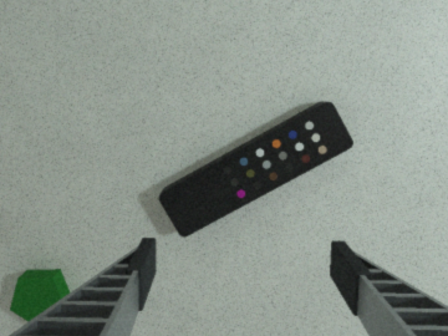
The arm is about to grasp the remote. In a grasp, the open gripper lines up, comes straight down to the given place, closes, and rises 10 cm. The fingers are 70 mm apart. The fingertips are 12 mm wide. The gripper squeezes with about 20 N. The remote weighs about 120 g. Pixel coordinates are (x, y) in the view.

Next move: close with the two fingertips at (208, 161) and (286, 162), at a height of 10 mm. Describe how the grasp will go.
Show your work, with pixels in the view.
Way in: a finger hits the remote at (202, 170).
Answer: A finger hits the remote on the way in.
